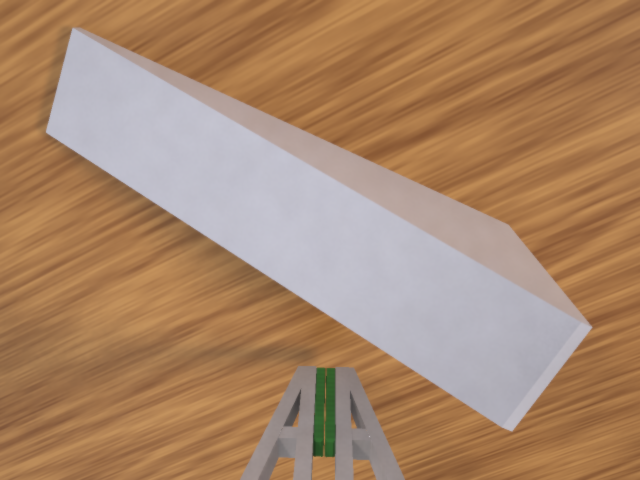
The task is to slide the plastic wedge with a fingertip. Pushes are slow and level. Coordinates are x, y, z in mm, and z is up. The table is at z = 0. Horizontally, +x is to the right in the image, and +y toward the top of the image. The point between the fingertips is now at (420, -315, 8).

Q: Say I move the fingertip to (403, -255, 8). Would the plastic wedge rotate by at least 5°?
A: Yes.

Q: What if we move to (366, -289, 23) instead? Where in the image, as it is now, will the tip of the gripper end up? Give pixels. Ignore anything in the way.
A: (48, 309)
